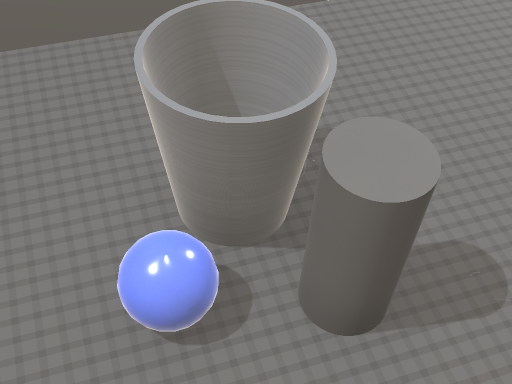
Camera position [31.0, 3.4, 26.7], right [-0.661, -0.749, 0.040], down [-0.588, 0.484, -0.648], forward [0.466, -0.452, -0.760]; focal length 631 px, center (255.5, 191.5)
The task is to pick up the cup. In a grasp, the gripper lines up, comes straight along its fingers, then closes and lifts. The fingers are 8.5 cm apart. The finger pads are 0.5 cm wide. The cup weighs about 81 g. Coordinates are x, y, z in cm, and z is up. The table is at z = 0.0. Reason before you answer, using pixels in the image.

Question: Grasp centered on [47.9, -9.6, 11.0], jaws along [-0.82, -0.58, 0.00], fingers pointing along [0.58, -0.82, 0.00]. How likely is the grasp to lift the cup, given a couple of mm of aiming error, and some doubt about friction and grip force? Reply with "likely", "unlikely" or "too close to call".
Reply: Open fingertips: [109, 26] and [309, 62]
Their height above the table: 11.0 cm
Way in: clear.
Between the pads: nothing. They close 0.8 cm to the side of it.
Answer: unlikely
